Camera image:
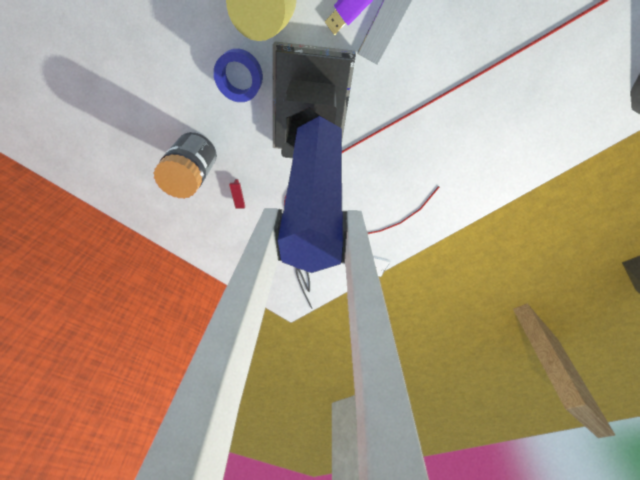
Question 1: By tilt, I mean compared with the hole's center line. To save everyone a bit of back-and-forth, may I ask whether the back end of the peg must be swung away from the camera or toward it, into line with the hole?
Toward
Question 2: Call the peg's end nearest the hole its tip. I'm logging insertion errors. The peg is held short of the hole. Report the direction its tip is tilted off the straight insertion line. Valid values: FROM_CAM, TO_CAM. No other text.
TO_CAM
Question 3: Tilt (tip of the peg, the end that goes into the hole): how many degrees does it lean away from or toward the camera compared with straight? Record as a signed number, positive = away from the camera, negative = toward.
-7°
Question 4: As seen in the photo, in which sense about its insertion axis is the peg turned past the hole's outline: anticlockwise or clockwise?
anticlockwise
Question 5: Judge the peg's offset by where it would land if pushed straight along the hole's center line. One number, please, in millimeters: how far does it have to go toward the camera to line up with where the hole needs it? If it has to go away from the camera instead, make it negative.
-1.9 mm
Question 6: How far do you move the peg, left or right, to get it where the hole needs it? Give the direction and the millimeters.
9.7 mm left
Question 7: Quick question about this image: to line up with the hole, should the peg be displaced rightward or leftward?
It should be displaced leftward.
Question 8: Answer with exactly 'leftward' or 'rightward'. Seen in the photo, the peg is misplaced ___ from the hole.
rightward
